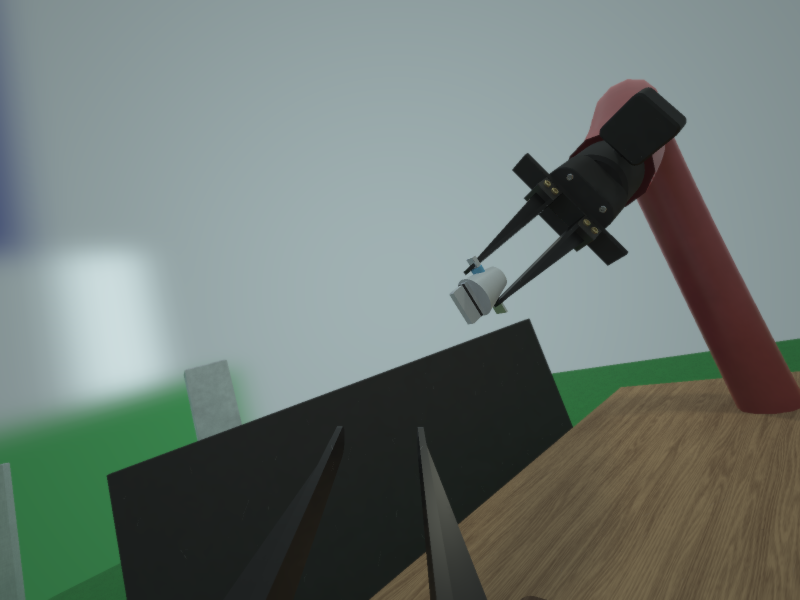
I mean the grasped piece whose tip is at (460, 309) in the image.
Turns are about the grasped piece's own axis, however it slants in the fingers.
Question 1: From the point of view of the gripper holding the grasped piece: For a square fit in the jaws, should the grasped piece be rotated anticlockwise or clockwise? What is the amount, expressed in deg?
16 degrees clockwise
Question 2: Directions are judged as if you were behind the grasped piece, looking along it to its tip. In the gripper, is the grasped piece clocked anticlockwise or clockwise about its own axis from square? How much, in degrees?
16 degrees anticlockwise
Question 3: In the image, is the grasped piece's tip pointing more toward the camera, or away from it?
toward
